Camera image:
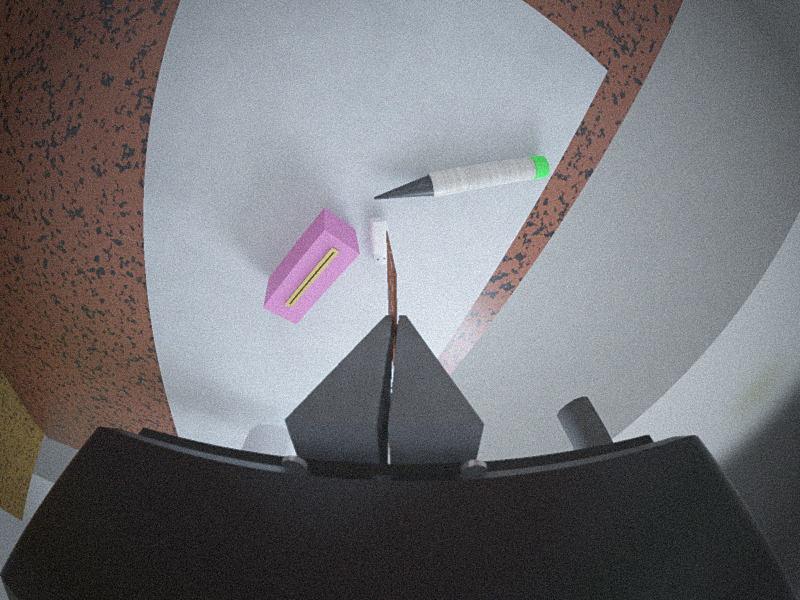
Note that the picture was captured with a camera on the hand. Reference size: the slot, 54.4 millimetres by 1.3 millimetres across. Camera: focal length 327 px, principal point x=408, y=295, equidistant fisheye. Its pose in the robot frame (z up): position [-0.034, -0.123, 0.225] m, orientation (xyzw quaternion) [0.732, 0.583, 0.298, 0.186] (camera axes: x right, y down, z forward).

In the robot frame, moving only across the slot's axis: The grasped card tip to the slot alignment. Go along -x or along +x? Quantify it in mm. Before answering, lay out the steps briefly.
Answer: Move right ≈ -50.1 mm, along [0.17, 0.99, 0.00]
Move to the far side ≈ 17.5 mm, along [0.99, -0.17, 0.00]
x: -50.1 × 0.17 + 17.5 × 0.99 = 8.8 mm
=> 8.8 mm +x
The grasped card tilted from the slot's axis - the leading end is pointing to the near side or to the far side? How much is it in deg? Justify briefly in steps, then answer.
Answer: Leading end at x=387, y=275
50 mm back along its center line: x=391, y=307
If it were straight, that would be at x=405, y=334
The difference has a component of 24.3 px to the near side
At about 1.53 px/mm, that's 24.3 / 1.53 = 15.9 mm
Its rear end leans asin(15.9 / 50) = 19° that way, so its leading end points to the far side
=> 19° to the far side
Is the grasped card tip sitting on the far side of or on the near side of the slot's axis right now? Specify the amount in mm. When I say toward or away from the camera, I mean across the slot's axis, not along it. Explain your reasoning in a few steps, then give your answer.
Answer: Leading end at x=387, y=275, slot at x=310, y=279
Gap along the axis ≈ 30.0 mm
Pushed straight in, it lands at x=380, y=249
Its miss has a component of 21.5 px to the near side
Scale that way ≈ 1.23 px/mm
Offset = 21.5 / 1.23 = 17.5 mm
=> 17.5 mm to the near side
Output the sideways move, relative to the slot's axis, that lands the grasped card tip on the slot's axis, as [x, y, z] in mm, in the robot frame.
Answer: [8.9, -52.3, 0.0]
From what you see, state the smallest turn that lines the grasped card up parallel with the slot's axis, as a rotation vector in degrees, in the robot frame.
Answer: [-4, 19, 0]
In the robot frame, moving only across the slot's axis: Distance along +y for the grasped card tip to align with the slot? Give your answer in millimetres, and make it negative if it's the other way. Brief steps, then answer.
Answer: Move right ≈ -50.1 mm, along [0.17, 0.99, 0.00]
Move to the far side ≈ 17.5 mm, along [0.99, -0.17, 0.00]
y: -50.1 × 0.99 + 17.5 × -0.17 = -52.6 mm
=> -52.6
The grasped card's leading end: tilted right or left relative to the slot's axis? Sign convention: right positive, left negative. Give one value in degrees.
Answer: 7
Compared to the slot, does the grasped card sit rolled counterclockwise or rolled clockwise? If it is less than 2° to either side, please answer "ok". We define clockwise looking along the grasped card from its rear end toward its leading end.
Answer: Counterclockwise
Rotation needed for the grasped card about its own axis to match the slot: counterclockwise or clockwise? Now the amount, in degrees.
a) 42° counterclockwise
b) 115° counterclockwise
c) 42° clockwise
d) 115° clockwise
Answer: c
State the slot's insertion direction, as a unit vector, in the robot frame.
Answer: [0.00, 0.00, -1.00]
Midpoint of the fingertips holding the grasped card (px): x=396, y=326
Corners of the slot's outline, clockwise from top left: x=332, y=252, x=333, y=253, x=291, y=303, x=289, y=302
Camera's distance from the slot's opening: 23.0 cm
